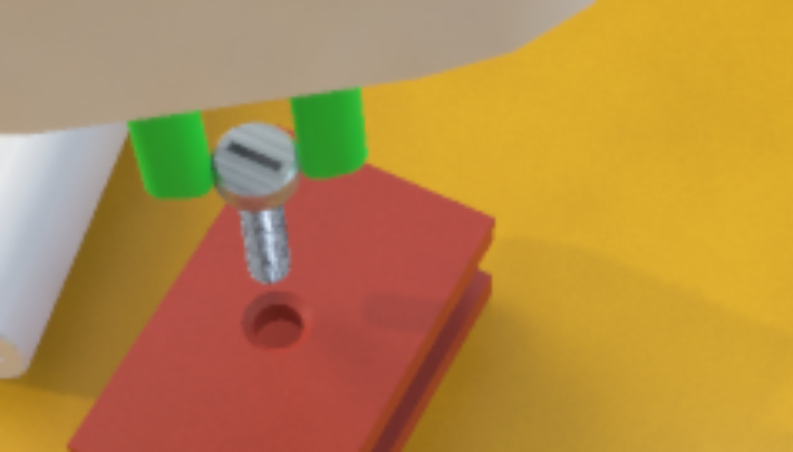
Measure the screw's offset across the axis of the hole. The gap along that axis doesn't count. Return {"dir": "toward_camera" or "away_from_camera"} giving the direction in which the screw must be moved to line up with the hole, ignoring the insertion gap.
{"dir": "toward_camera"}
